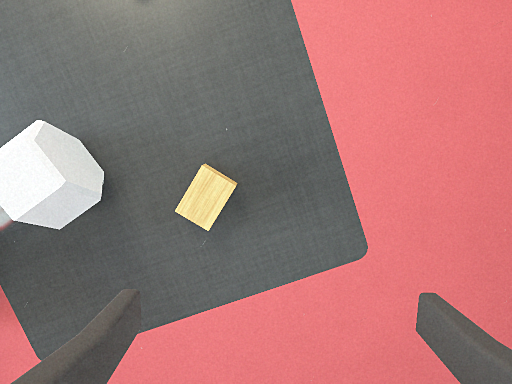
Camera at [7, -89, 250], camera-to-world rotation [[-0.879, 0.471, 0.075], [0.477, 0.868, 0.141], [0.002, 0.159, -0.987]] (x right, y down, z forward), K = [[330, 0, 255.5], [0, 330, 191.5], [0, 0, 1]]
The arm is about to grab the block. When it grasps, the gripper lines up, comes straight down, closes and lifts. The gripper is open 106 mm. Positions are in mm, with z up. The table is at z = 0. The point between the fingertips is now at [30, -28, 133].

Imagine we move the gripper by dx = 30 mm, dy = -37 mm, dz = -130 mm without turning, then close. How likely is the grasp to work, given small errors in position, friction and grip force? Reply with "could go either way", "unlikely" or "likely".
likely

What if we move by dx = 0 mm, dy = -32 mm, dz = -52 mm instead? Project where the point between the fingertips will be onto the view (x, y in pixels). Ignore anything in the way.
[243, 210]

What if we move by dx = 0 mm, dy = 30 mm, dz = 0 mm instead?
[315, 374]

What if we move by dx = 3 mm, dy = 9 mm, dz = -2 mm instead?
[283, 331]

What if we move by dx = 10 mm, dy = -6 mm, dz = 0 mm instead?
[249, 310]
